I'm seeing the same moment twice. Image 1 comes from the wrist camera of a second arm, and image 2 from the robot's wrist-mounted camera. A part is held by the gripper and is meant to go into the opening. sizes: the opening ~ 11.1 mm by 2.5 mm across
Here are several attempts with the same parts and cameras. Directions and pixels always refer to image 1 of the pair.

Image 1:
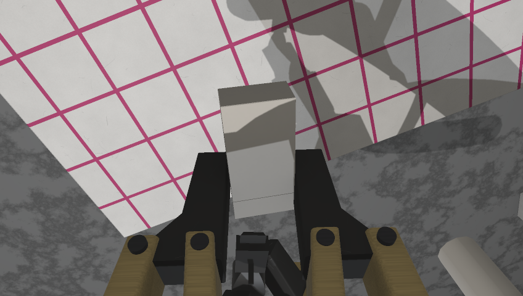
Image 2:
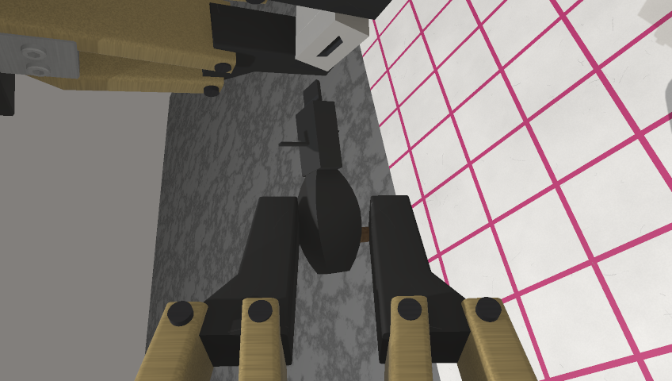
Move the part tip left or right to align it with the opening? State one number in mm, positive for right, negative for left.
3.8
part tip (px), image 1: (253, 233)

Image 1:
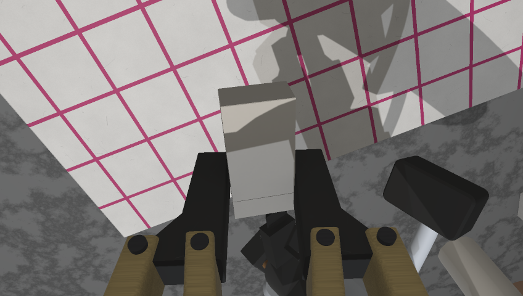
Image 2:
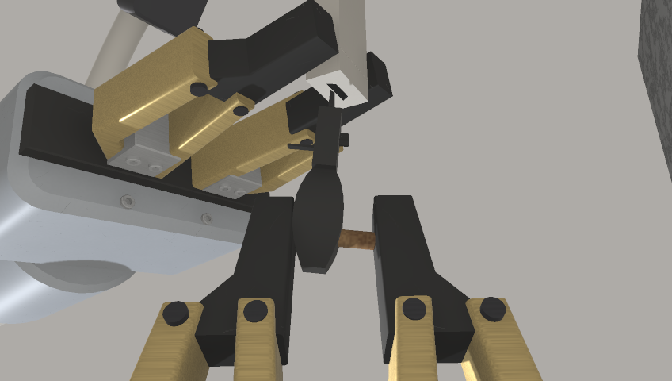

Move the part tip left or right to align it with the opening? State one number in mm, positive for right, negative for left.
-4.0
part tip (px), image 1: (274, 210)
